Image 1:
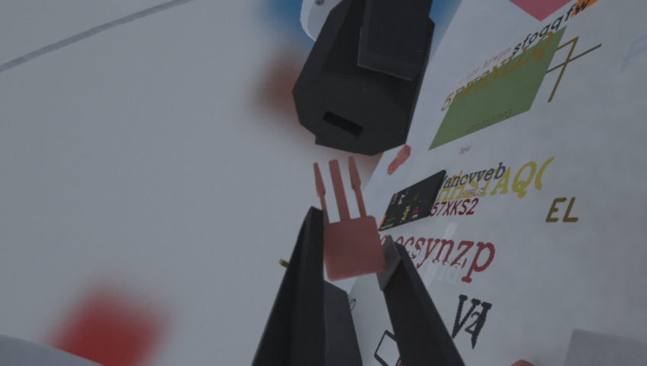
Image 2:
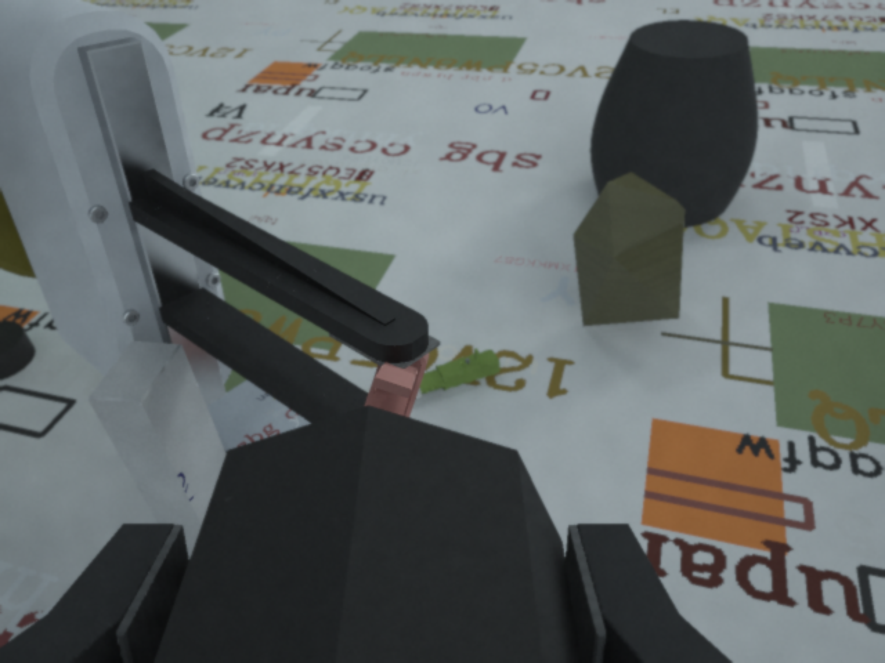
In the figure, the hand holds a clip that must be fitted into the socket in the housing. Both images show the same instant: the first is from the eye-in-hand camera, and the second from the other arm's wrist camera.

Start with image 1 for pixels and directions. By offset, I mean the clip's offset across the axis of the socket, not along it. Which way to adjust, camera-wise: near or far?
Far.
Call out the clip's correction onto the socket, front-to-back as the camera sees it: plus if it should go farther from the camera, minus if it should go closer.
+5.9 mm
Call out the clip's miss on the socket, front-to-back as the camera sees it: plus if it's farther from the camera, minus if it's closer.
-5.9 mm
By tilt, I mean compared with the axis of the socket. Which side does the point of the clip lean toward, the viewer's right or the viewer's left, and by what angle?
The viewer's left, 30°
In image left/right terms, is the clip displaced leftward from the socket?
No
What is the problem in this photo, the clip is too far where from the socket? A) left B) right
B
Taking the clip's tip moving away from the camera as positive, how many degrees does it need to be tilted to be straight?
5°
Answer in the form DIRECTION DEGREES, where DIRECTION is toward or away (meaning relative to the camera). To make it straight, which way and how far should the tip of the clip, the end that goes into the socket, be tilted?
away 5
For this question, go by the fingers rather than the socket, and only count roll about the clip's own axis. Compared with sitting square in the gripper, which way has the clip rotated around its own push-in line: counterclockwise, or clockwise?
It has rotated counterclockwise, by 18 degrees.
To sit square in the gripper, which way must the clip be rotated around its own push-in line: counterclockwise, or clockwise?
It must be rotated clockwise, by 18 degrees.
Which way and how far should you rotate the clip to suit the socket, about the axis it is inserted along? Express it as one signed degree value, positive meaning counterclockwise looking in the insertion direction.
-18°
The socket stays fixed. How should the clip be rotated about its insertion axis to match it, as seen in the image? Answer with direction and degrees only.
clockwise 18 degrees
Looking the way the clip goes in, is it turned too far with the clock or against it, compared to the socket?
Against it
